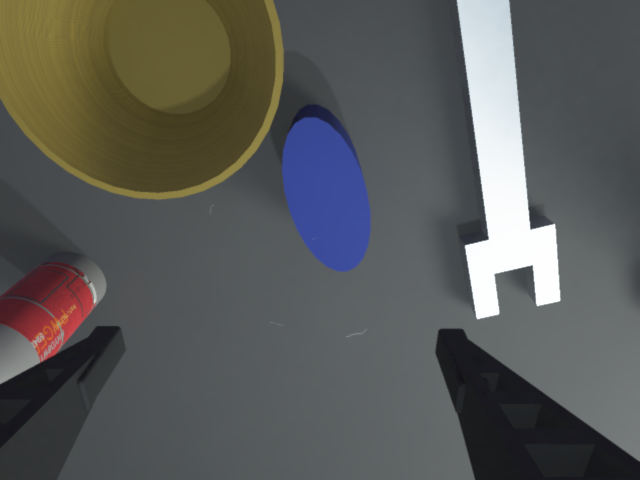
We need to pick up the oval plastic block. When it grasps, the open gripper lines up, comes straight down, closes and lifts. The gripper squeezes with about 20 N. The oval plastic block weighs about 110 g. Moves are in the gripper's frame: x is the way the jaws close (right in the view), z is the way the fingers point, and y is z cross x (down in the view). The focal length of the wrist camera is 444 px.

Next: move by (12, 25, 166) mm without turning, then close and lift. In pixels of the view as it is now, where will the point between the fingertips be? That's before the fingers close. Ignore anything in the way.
(328, 199)

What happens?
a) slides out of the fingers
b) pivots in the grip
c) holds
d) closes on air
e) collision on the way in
c
